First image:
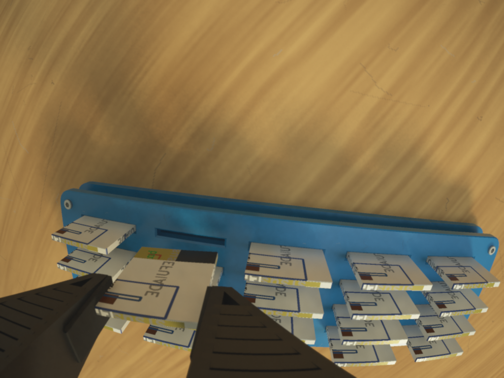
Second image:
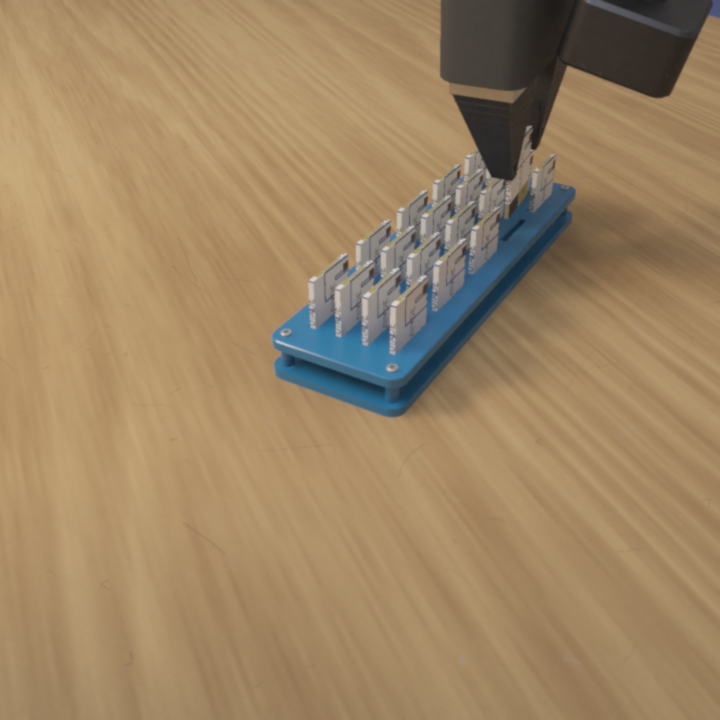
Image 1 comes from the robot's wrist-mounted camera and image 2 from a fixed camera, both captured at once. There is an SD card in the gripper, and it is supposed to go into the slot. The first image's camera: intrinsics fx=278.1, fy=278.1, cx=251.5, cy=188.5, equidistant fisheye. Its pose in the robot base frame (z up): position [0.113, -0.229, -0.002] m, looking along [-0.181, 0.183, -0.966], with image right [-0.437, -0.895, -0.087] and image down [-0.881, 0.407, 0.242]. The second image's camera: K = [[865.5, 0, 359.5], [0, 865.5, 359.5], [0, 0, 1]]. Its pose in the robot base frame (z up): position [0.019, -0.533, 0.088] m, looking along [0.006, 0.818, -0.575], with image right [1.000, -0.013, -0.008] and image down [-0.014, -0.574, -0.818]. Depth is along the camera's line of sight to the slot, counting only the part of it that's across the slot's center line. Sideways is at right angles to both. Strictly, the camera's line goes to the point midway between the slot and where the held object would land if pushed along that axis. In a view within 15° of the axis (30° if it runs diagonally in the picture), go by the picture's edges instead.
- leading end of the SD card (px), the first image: (178, 252)
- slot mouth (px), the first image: (189, 238)
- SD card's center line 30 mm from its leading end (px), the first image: (147, 314)
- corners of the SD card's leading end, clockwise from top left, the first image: (142, 246), (217, 251), (217, 257), (142, 252)
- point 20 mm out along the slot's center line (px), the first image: (168, 266)
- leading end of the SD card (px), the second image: (515, 206)
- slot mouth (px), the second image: (513, 228)
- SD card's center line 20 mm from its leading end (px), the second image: (518, 164)
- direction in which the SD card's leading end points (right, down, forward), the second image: [0.05, 0.77, 0.64]
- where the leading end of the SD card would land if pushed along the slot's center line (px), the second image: (513, 228)
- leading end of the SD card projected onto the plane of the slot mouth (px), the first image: (189, 238)
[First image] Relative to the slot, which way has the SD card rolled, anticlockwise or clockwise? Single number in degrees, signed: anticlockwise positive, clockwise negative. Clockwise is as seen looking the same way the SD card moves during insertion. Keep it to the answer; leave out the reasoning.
3
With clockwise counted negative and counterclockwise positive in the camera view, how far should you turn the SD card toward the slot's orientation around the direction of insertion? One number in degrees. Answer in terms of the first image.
-3°
